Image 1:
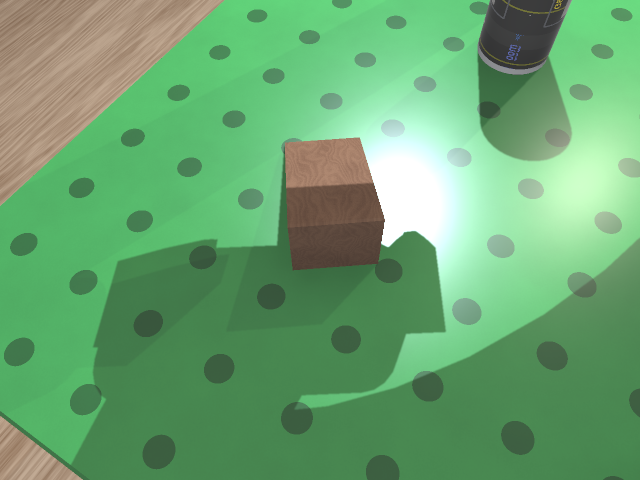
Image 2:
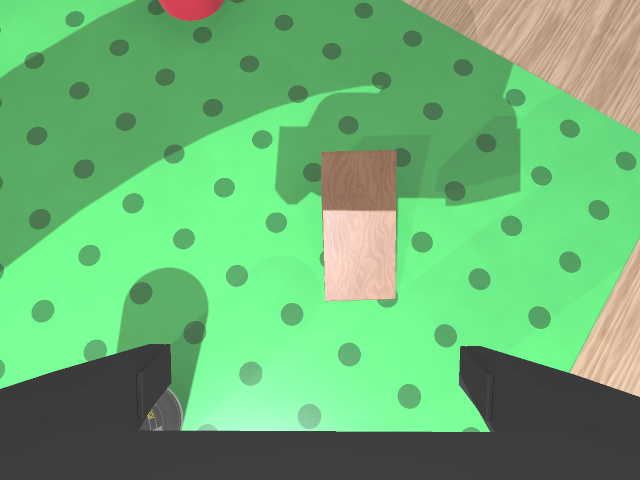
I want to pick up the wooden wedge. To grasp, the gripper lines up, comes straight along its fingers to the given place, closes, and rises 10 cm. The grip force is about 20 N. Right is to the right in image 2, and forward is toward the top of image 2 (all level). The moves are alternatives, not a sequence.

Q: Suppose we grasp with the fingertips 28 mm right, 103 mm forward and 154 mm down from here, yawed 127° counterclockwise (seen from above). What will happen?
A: It slips out of the fingers as they lift.

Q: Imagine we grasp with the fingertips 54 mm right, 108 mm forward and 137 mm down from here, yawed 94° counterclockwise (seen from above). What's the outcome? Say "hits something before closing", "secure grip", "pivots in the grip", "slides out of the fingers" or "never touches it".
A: slides out of the fingers

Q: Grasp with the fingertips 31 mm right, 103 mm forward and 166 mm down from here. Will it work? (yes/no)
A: yes
